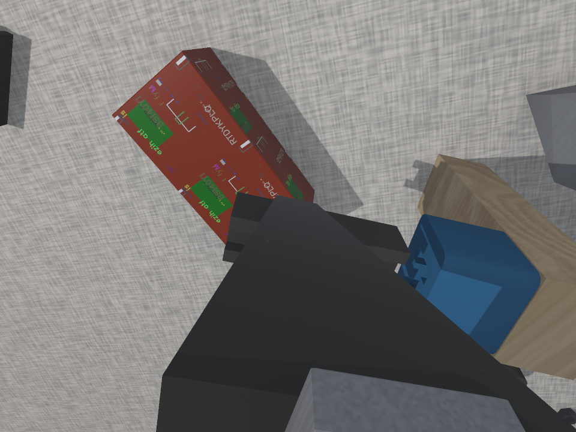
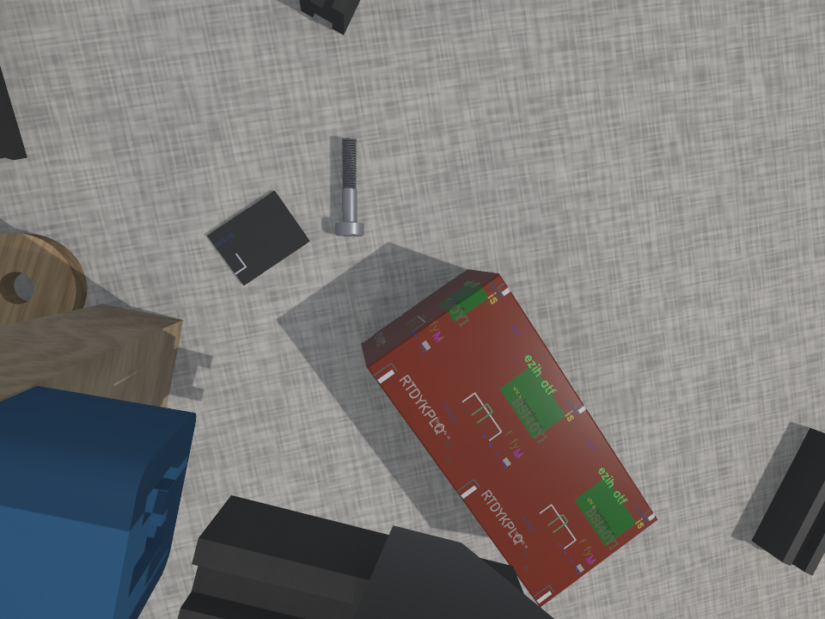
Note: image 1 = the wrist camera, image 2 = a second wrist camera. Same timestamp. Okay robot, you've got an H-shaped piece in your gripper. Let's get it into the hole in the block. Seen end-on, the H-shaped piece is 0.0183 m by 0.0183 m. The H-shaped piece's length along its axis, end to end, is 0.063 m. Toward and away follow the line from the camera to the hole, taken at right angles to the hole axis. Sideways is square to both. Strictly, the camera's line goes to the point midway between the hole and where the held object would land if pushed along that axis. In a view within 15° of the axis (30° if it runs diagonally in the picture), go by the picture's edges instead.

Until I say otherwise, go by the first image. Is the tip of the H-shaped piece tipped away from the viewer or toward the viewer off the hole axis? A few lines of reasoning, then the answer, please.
If it were straight, the H-shaped piece would be seen about 73° from end-on
It's seen about 66° from end-on
Its back end leans 73 - 66 = 7° toward the viewer, so its tip points away from the viewer
=> away
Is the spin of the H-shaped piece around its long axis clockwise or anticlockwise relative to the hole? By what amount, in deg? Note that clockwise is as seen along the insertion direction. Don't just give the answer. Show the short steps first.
Across its tip, its midline runs from (385,277) to (403,239)
Matched to the hole, that would run from (385,277) to (403,238)
So it's rolled about 1° clockwise
=> clockwise, 1°
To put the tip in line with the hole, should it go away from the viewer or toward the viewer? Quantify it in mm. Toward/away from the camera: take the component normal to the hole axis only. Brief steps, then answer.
The first image: tip at (394,258), hole at (414,277)
The second image: tip at (204,558), hole at (156,520)
Let g be the gap along the axis, d the offset away from the first image's camera, and s the offset downward in the first image
s ≈ -5.2 mm
In the first image it looks 8.4 mm out along the axis: 0.94 g + 0.34 d + 0.01 s = 8.4
In the second image it looks 5.6 mm across the axis (down is positive): -0.88 d - 0.48 s = 5.6
Solving: g = 10.3 mm, d = -3.5 mm
=> away, 3.5 mm
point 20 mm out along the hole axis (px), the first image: (364,265)
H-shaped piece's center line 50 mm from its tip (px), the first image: (264,232)
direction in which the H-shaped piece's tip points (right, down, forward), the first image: [0.97, 0.21, 0.12]
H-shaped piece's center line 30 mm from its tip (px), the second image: (353,595)
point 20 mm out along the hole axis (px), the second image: (261,534)
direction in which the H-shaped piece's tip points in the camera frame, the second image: [-0.96, -0.26, -0.04]
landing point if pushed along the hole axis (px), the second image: (149,551)
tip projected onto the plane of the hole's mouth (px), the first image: (420,264)
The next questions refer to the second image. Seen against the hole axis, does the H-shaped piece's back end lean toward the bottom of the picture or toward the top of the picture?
down
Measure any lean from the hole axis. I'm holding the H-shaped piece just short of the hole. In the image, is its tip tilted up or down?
Up
